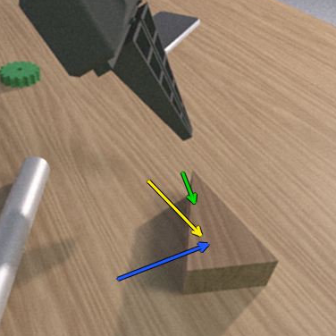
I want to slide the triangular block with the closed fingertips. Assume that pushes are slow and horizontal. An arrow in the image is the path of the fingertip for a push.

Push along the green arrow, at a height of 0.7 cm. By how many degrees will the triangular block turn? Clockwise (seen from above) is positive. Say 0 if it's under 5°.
0

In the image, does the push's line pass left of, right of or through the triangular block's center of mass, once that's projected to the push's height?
Through it

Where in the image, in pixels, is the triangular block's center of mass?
(213, 241)

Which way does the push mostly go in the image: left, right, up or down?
down
